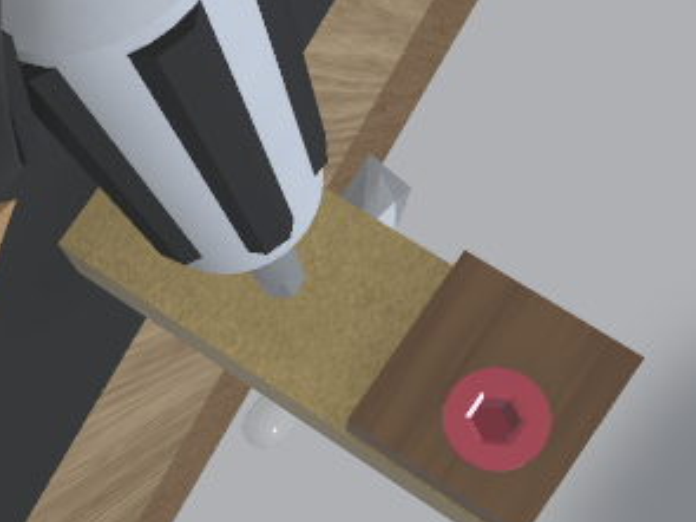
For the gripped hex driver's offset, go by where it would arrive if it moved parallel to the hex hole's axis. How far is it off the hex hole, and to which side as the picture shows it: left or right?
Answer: 36.4 mm to the left
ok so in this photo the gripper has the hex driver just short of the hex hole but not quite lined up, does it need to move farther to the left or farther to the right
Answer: farther to the right
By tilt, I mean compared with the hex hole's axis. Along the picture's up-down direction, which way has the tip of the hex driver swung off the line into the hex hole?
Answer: Upward
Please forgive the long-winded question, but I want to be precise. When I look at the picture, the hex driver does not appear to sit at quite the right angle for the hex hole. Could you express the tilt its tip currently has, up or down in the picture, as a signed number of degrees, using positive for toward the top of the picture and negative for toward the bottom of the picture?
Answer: +2°
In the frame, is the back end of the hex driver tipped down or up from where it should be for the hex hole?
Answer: down
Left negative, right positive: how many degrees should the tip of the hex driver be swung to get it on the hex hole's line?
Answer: -7°
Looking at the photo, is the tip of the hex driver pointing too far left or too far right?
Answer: It's pointing too far right.
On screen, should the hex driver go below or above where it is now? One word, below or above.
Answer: below
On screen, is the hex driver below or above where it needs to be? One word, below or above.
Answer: above
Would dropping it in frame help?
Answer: Yes
